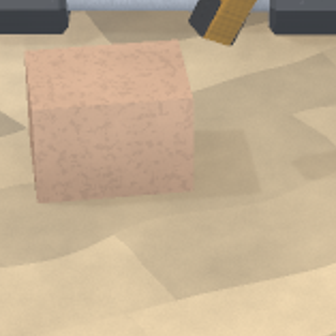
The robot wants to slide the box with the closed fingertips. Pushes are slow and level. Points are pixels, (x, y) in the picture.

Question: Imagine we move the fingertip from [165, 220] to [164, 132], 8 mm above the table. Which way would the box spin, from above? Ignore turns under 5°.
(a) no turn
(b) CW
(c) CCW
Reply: c
